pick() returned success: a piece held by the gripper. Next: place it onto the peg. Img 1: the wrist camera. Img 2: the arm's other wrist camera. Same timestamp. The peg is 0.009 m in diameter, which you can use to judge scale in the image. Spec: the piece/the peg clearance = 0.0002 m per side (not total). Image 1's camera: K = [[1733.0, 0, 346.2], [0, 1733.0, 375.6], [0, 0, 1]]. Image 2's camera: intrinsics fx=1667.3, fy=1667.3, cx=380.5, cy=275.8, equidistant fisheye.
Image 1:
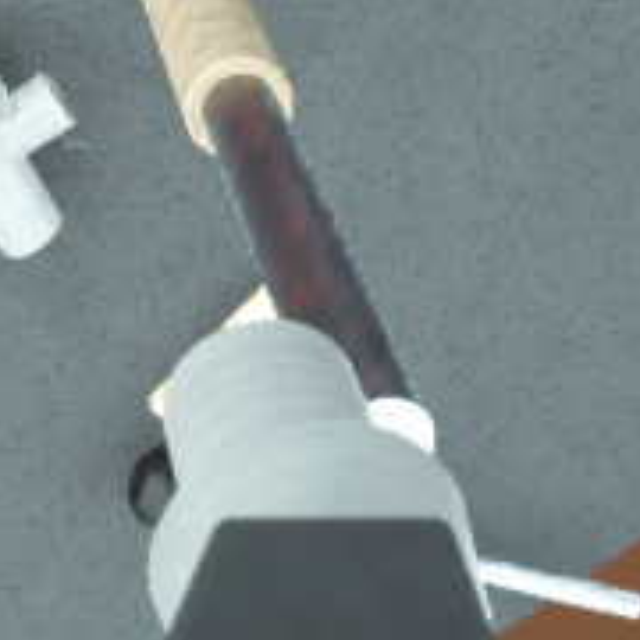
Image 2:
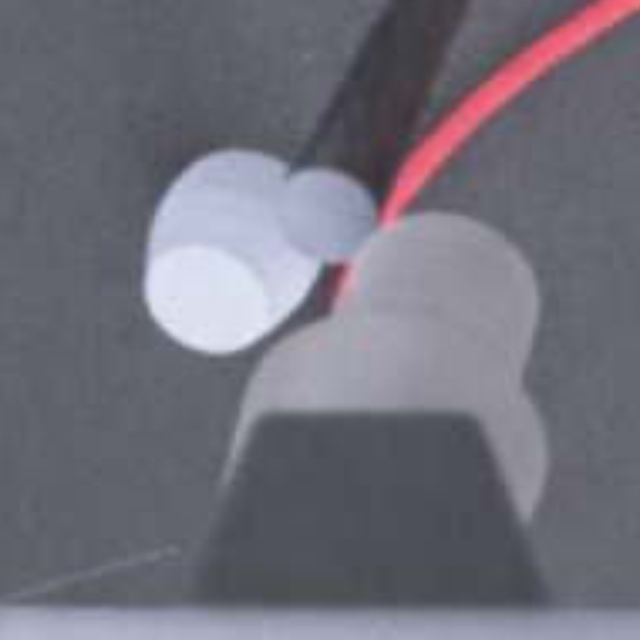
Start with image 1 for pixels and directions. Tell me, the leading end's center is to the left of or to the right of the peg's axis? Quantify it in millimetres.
Left, 8.0 mm
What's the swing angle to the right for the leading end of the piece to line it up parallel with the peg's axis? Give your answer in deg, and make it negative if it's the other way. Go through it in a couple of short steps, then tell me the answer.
Leading end at [259, 402]
10 mm back along its center line: [283, 474]
If it were straight, that would be at [283, 474]
The difference has a component of 0.0 px to the right
At about 13.43 px/mm, that's 0.0 / 13.43 = 0.0 mm
Its back end leans asin(0.0 / 10) = 0° that way
So: 0
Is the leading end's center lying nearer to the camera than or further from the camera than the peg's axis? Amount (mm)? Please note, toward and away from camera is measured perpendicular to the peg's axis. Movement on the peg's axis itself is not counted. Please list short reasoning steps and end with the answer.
Image 1: leading end at [259, 402], peg at [381, 444]
Image 2: leading end at [445, 292], peg at [325, 217]
Let g be the gap along the axis, d the offset away from image 1's camera, and s the offset to the right in image 1
s ≈ -8.0 mm
In image 1 it looks -6.9 mm out along the axis: 0.61 g + 0.79 d + 0.04 s = -6.9
In image 2 it looks 1.3 mm out along the axis: 0.57 g - 0.64 d + 0.52 s = 1.3
Solving: g = 0.1 mm, d = -8.4 mm
So: Nearer, 8.4 mm
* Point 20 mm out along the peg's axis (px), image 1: [447, 598]
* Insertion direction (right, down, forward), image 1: [-0.22, -0.53, 0.82]
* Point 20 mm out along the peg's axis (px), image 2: [256, 360]
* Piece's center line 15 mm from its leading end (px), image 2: [407, 402]
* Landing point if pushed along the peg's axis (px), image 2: [445, 291]
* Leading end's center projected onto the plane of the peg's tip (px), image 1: [259, 401]
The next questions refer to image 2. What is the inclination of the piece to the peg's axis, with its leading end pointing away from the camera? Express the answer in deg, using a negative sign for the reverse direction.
0
